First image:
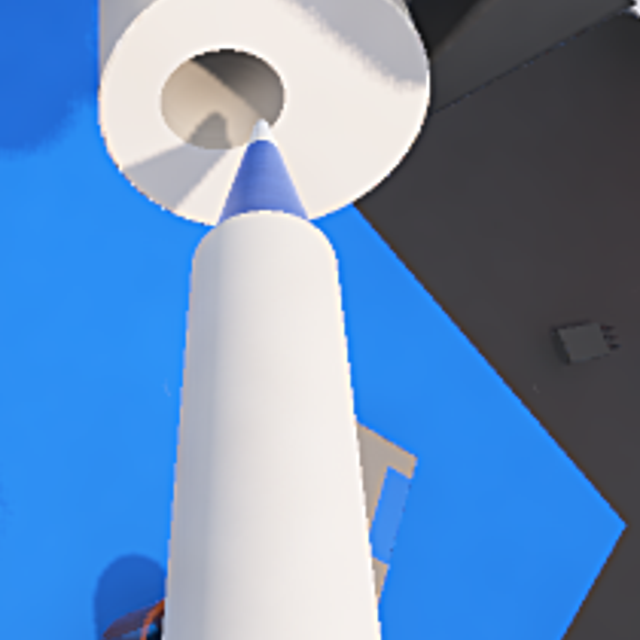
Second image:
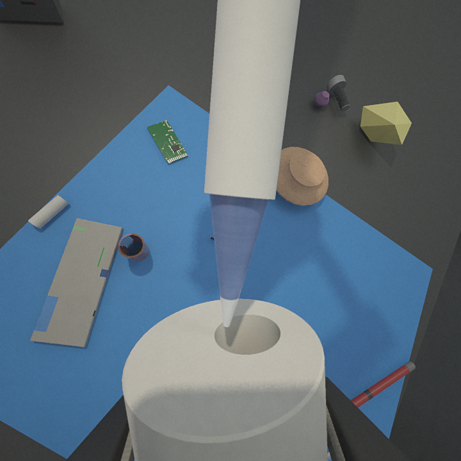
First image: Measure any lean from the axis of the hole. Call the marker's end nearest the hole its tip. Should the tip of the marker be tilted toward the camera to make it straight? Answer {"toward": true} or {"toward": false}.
{"toward": true}

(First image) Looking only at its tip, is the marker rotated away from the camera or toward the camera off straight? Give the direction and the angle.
Away from the camera, 9°

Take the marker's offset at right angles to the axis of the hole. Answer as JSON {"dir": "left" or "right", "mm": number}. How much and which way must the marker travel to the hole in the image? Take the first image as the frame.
{"dir": "left", "mm": 4.9}

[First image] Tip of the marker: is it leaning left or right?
Right.

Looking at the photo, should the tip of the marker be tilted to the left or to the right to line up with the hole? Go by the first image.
To the left.

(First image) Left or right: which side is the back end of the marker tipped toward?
Left

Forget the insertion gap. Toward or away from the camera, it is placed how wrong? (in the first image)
Too far away from the camera

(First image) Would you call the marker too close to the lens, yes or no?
No
